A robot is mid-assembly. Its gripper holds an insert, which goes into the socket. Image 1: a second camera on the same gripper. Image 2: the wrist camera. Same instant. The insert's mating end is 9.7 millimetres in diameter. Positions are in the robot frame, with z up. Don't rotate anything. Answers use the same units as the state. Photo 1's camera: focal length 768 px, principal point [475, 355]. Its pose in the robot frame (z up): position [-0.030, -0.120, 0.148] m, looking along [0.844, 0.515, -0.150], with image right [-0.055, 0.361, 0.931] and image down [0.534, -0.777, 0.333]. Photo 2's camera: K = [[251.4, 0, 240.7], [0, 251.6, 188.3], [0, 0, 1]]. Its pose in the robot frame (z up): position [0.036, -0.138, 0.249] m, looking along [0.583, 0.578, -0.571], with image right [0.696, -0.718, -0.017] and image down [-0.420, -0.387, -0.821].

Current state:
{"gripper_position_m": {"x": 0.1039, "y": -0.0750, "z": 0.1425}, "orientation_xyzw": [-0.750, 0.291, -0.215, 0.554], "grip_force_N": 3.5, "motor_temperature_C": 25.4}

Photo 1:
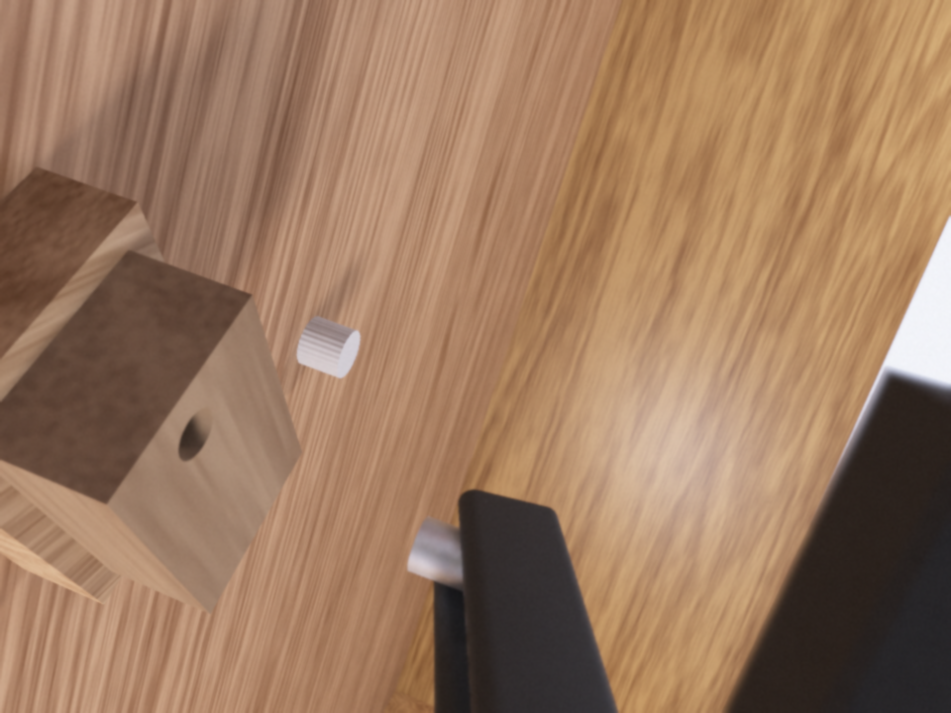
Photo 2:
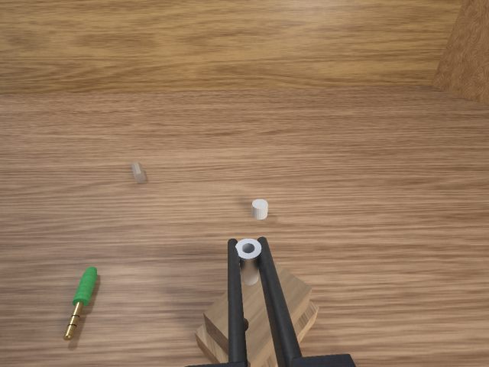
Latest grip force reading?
3.5 N
